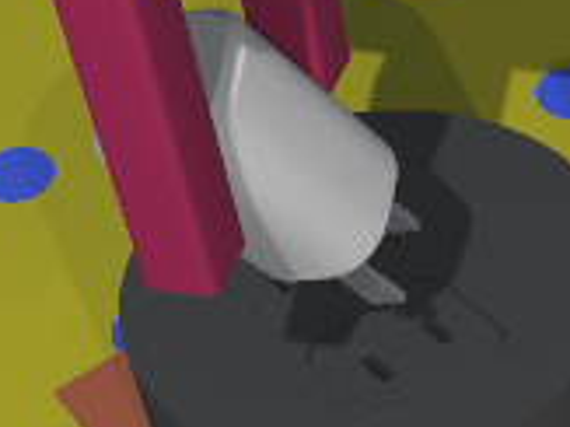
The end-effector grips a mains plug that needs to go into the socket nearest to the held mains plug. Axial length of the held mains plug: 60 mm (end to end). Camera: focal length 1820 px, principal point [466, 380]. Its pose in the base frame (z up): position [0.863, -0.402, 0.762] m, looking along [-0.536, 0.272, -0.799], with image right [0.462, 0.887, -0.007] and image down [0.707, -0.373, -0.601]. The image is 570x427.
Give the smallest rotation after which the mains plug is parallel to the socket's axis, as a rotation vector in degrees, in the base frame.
[-30, -1, -4]

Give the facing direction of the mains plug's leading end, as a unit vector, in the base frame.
[0.08, 0.53, -0.85]

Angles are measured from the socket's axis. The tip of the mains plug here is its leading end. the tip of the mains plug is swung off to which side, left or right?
right

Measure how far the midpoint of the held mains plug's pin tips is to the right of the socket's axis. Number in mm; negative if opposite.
1

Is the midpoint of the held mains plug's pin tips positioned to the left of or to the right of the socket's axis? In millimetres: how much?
1 mm right

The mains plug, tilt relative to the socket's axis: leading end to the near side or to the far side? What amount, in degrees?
12.7° to the far side

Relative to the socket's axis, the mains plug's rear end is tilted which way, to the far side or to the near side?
near side

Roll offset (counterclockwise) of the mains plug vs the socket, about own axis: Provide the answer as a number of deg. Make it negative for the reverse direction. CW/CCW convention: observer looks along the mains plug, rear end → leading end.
34.2

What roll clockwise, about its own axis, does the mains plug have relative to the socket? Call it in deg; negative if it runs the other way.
-34.2

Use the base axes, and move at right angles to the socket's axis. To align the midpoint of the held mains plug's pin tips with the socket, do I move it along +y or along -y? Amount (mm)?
1 mm -y
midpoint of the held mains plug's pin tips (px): [397, 264]
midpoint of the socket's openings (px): [406, 345]
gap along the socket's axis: 19 mm
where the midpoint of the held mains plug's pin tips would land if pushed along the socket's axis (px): [410, 343]
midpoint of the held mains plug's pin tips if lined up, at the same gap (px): [394, 266]
